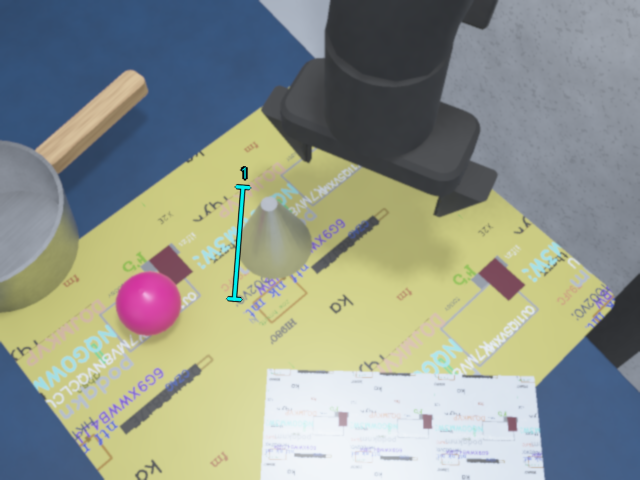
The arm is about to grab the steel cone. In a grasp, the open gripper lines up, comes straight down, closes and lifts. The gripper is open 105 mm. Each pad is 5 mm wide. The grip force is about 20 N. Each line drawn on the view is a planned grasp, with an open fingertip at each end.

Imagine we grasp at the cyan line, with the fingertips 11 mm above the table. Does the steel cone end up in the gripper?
No.
